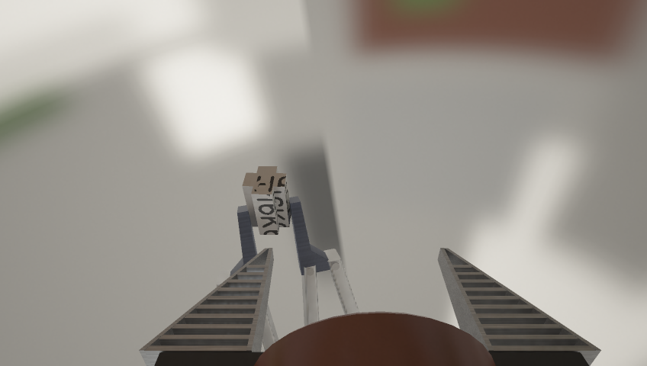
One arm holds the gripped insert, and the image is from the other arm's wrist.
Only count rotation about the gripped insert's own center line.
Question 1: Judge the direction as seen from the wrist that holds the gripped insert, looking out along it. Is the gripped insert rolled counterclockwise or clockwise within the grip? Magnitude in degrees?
Counterclockwise, 15.0°
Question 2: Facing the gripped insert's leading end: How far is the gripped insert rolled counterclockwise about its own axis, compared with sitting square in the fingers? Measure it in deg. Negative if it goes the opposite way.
-15.0
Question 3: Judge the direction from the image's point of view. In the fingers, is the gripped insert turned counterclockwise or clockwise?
Clockwise
